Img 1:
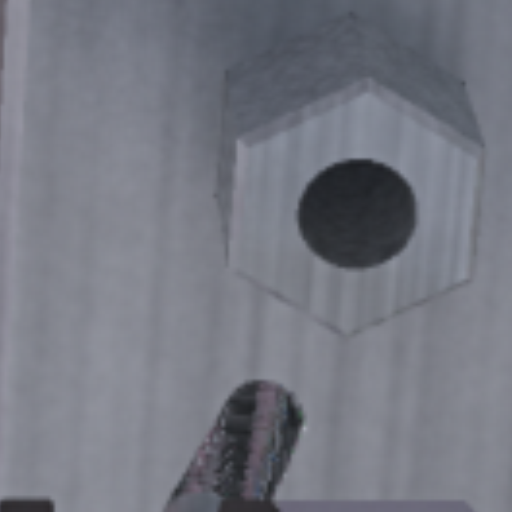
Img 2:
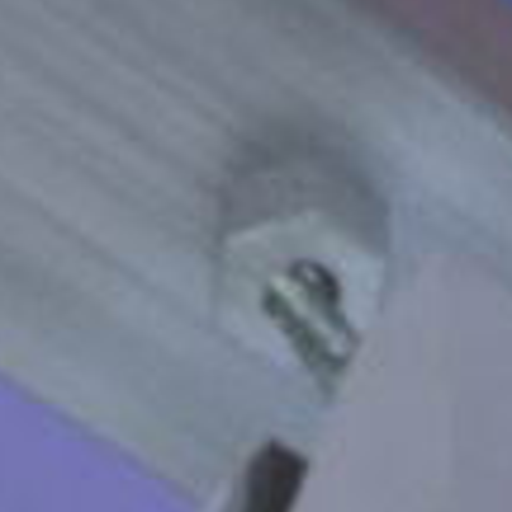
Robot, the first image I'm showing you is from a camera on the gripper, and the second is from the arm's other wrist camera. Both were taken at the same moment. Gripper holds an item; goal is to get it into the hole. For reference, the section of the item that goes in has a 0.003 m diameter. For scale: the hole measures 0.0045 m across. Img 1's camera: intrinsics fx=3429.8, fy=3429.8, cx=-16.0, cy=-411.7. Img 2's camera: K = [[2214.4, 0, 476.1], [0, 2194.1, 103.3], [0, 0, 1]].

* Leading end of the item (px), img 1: (264, 419)
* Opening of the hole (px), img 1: (357, 214)
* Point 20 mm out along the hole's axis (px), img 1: (423, 487)
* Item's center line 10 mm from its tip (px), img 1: (218, 506)
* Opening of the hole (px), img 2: (301, 295)
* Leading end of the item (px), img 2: (288, 288)
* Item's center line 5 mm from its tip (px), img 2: (320, 334)
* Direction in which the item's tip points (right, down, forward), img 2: [-0.38, -0.38, 0.84]
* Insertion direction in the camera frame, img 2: [-0.08, -0.46, 0.88]
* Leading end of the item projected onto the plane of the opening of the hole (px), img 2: (287, 207)
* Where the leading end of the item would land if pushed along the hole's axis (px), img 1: (246, 310)
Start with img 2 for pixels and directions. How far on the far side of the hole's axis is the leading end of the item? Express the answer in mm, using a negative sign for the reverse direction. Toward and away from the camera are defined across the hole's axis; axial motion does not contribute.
-6
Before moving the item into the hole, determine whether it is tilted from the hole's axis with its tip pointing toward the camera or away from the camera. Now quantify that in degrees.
Away, 3°
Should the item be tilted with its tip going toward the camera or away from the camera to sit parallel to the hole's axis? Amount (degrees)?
Toward, 3°
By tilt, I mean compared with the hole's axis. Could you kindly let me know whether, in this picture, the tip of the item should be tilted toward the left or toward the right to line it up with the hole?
The tip should be tilted toward the right.
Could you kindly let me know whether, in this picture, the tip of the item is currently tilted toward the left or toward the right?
The tip is tilted toward the left.
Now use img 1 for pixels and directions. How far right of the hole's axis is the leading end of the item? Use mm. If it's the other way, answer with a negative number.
-5
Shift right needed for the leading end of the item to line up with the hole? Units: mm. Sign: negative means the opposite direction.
5
